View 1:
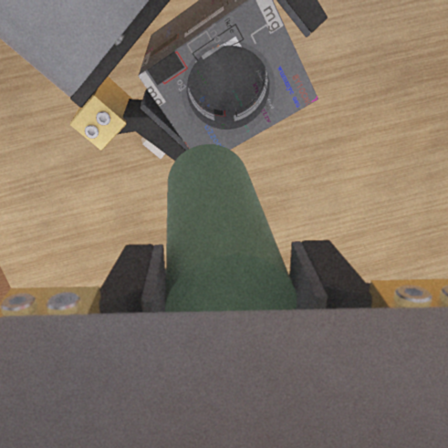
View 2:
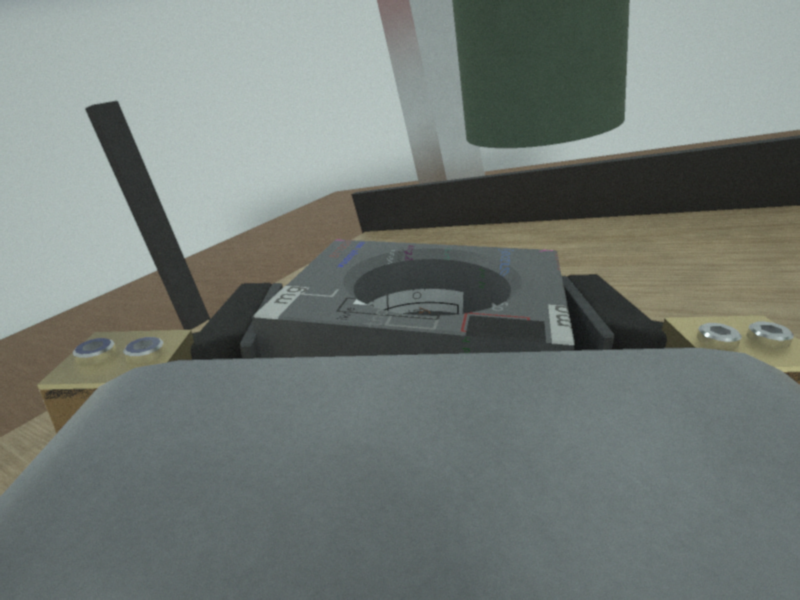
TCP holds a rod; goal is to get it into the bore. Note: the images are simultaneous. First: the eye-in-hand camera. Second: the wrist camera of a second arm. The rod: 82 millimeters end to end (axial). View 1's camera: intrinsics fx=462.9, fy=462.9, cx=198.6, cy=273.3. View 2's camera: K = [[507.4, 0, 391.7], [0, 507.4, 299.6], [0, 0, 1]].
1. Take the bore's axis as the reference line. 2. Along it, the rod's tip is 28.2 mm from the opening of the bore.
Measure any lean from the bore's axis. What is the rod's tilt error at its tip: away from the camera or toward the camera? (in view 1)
The tip is off by 8° away from the camera.
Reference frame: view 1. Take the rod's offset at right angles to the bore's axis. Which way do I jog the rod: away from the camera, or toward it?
toward
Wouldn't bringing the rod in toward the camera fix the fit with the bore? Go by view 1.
Yes
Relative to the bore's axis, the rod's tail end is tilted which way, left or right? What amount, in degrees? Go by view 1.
4 deg right
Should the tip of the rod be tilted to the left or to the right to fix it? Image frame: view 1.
The tip should be tilted to the right.
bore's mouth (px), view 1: (228, 91)
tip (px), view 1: (208, 184)
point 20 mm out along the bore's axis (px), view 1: (230, 111)
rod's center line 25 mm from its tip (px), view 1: (213, 211)
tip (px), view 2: (541, 127)
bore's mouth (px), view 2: (431, 276)
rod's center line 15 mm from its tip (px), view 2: (539, 49)
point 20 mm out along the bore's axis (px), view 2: (432, 181)
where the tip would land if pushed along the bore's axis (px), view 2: (530, 254)
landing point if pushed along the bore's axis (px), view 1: (207, 151)
